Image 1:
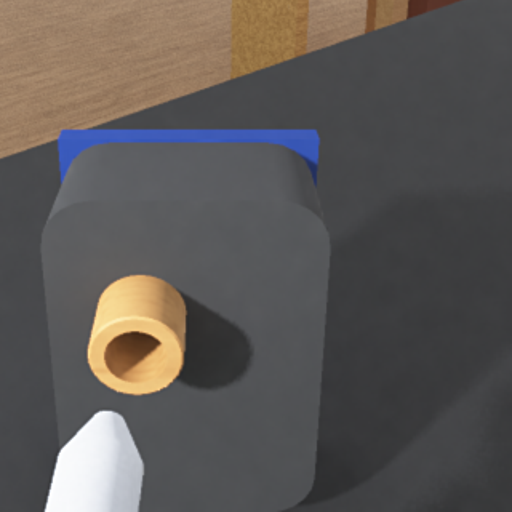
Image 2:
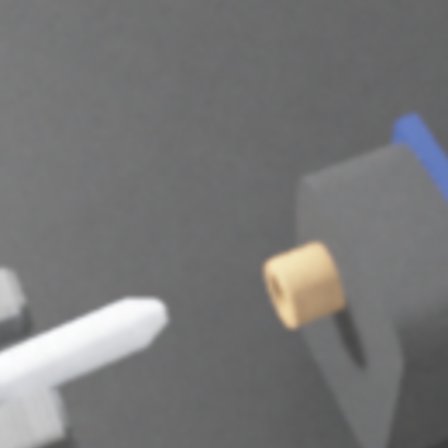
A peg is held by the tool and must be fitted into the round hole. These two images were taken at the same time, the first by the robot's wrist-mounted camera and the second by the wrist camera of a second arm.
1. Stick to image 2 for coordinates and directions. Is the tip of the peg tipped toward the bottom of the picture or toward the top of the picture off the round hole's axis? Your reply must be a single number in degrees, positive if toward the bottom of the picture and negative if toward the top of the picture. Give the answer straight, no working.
-2
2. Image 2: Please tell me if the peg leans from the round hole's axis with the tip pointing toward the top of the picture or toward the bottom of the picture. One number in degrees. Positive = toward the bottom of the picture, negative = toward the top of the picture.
-2
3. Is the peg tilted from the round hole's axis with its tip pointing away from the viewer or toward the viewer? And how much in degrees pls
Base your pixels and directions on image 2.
9° toward
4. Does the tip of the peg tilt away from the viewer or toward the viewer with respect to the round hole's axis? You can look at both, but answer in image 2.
Toward
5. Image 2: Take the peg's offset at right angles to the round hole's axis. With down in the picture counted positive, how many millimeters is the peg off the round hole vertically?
-6.7 mm
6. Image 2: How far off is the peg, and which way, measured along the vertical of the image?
6.7 mm toward the top
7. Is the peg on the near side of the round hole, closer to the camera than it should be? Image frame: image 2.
Yes
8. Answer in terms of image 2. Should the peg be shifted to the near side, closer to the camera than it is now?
No
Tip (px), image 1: (108, 421)
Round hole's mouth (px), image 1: (135, 357)
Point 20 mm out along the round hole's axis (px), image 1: (124, 441)
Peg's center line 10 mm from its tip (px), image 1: (96, 487)
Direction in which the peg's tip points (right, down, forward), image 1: [0.04, -0.52, 0.86]
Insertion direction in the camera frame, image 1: [0.00, -0.38, 0.93]
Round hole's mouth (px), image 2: (279, 295)
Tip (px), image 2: (163, 311)
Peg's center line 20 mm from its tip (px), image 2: (83, 346)
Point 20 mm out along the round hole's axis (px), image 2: (205, 325)
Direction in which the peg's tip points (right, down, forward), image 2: [0.92, -0.39, 0.09]
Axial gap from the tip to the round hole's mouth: 29.3 mm
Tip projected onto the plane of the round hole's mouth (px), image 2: (278, 266)
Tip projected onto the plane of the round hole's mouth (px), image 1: (129, 298)
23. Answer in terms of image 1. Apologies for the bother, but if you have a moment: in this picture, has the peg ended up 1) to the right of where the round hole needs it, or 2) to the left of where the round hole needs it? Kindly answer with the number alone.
2
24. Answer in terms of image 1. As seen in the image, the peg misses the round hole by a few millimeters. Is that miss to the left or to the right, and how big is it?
To the left, 2.7 mm
